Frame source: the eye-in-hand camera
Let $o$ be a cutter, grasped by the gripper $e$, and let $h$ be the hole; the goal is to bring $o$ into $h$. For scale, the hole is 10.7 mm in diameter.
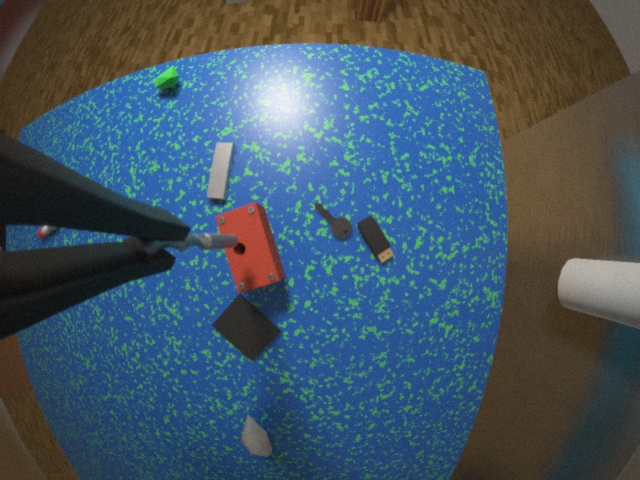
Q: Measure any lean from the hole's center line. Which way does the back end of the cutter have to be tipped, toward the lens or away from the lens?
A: Toward the lens
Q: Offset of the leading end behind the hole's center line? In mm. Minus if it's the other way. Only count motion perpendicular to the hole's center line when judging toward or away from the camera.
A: -5
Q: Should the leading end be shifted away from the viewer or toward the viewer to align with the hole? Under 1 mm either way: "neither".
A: away
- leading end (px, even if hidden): [232, 241]
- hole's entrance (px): [239, 249]
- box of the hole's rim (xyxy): [233, 242, 245, 255]
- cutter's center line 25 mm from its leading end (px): [218, 241]
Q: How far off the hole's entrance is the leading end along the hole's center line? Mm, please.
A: Hard to tell from this far: probably 13 to 36 mm. A closer look would settle it.
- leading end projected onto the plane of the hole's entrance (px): [244, 240]
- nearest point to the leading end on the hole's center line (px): [227, 250]
